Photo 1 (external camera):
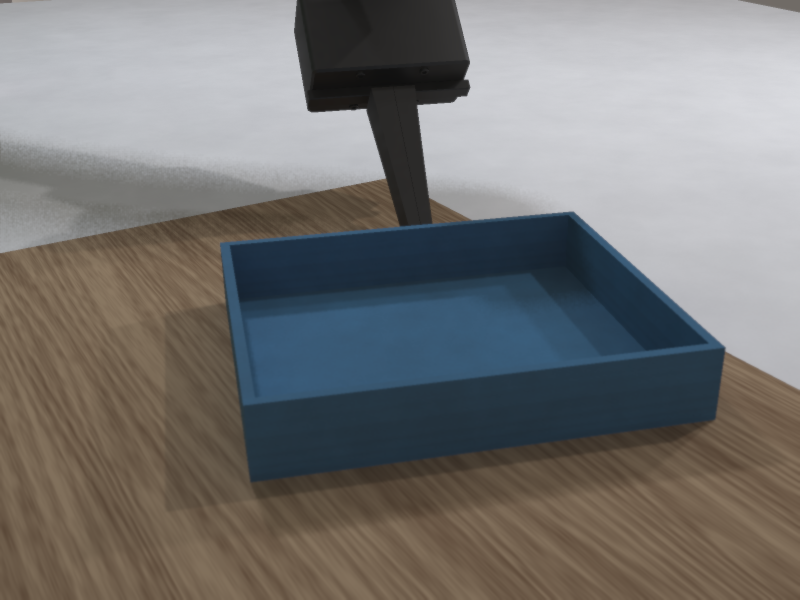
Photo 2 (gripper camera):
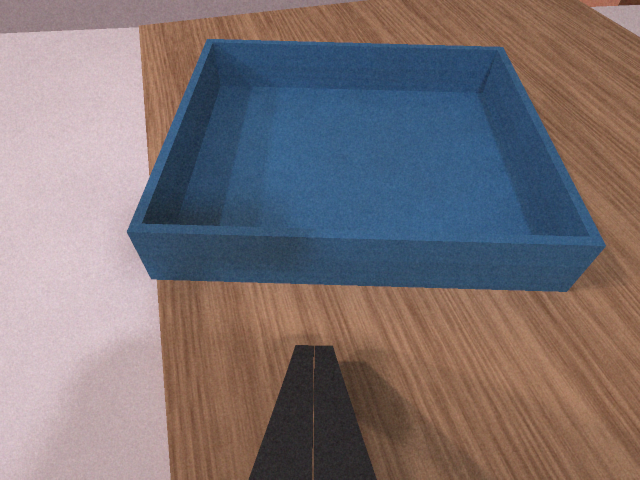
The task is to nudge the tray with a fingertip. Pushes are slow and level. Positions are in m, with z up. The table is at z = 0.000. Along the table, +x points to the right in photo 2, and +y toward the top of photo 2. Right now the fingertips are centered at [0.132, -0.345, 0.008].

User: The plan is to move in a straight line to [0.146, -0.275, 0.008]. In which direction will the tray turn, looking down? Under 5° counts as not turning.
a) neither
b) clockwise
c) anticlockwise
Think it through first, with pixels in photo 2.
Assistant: The push goes from [313, 367] to [347, 211].
In photo 2, it goes mostly up.
The center of mass is at [355, 154].
The push's line passes through the center of mass.
Pushing up, through the center of mass, slides it with almost no turn.
Answer: a
